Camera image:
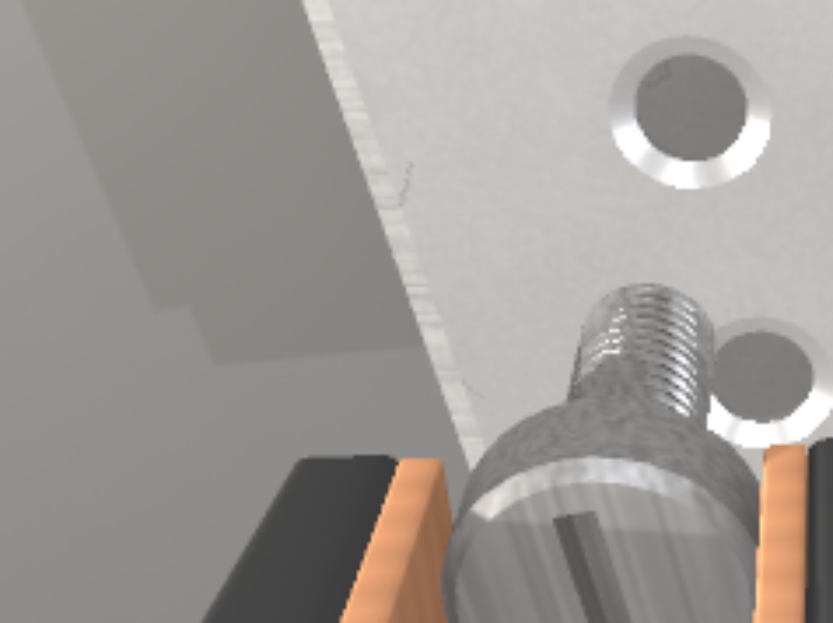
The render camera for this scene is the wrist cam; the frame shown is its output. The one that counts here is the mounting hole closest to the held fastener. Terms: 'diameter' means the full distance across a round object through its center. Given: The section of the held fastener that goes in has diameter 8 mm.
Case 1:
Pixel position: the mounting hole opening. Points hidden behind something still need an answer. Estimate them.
[690, 113]

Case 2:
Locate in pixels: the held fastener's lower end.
[649, 341]

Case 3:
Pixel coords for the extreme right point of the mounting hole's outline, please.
[746, 124]

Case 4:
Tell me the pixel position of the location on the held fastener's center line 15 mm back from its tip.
[626, 477]

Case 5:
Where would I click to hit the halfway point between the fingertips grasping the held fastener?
[614, 534]

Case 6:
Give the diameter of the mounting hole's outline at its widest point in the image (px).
115

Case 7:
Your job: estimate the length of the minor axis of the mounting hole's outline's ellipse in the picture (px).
106

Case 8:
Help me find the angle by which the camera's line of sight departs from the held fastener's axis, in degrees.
28

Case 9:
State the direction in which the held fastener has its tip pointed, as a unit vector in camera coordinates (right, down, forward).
[-0.04, -0.50, 0.86]

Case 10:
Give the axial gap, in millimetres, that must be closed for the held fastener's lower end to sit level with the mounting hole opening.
36.9 mm

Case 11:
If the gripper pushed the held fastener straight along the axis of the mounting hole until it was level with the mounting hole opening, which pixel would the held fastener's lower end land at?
[689, 111]

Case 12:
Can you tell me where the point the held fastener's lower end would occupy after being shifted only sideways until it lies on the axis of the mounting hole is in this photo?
[649, 343]

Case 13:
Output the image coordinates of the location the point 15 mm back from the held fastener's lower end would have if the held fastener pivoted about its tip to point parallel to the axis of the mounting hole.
[625, 476]

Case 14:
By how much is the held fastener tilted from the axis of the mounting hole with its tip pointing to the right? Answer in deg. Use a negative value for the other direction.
0

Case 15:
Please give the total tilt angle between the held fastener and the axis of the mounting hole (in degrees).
0

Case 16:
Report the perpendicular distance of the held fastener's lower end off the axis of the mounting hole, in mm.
0.1
